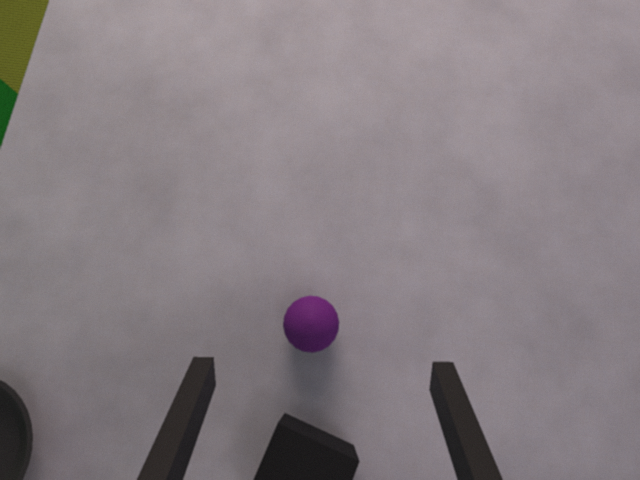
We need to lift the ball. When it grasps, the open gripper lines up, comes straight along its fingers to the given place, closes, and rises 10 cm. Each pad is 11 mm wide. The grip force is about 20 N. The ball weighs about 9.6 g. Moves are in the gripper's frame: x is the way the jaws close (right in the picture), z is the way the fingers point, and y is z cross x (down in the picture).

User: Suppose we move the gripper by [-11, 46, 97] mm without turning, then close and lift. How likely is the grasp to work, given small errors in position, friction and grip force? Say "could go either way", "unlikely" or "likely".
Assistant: likely
